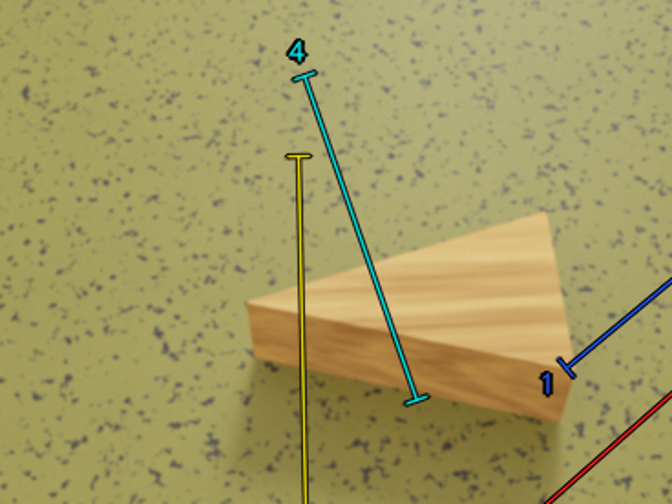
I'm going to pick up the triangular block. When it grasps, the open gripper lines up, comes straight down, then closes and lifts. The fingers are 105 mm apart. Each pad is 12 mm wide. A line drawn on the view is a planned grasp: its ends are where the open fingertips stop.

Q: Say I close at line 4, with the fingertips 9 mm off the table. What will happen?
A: It's held firmly, and lifts cleanly.
